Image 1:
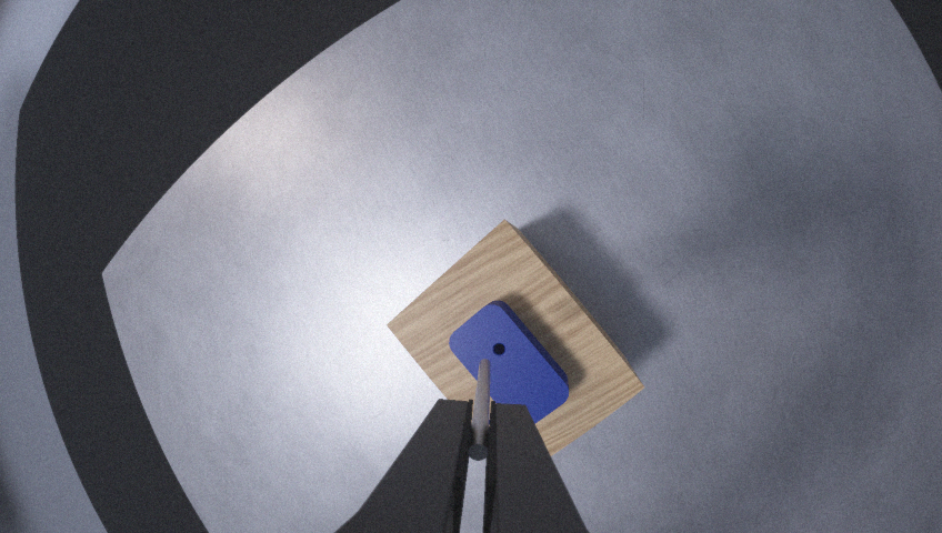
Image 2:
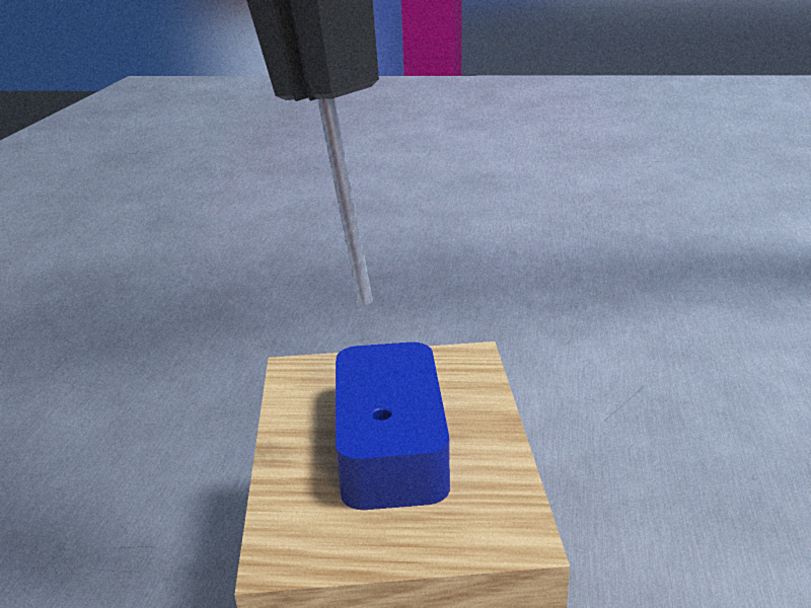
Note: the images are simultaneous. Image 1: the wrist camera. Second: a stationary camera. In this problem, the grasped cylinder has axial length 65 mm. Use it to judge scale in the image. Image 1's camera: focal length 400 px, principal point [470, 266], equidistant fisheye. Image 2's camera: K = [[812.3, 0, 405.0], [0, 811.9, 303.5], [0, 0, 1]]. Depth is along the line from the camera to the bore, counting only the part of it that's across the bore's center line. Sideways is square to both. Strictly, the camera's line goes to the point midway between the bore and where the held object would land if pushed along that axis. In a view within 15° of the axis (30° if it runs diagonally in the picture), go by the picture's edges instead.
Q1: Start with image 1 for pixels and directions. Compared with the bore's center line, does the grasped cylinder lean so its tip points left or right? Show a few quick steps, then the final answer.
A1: Tip at [484, 364]
50 mm back along its center line: [480, 422]
If it were straight, that would be at [447, 418]
The difference has a component of 29.3 px right
At about 4.22 px/mm, that's 29.3 / 4.22 = 6.9 mm
Its tail end leans asin(6.9 / 50) = 8° that way, so its tip points left
=> left

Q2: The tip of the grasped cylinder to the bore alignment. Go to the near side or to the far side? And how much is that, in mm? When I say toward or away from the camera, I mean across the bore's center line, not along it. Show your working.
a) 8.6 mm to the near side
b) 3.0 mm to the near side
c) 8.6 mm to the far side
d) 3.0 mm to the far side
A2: Image 1: tip at [484, 364], bore at [499, 349]
Image 2: tip at [365, 301], bore at [381, 413]
Let g be the gap along the axis, d the offset away from image 1's camera, and s the offset to the right in image 1
s ≈ -1.5 mm
In image 1 it looks 7.2 mm out along the axis: 0.27 g + 0.96 d + 0.02 s = 7.2
In image 2 it looks 29.0 mm out along the axis: 0.81 g + 0.19 d + 0.56 s = 29.0
Solving: g = 37.6 mm, d = -3.0 mm
=> d
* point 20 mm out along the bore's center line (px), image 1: [492, 360]
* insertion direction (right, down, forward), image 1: [0.21, -0.03, 0.98]
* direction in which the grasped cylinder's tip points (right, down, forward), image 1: [0.05, -0.04, 1.00]
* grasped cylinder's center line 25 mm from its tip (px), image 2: [347, 209]
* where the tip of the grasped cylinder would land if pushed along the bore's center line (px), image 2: [373, 419]
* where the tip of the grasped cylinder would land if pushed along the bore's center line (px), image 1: [499, 341]
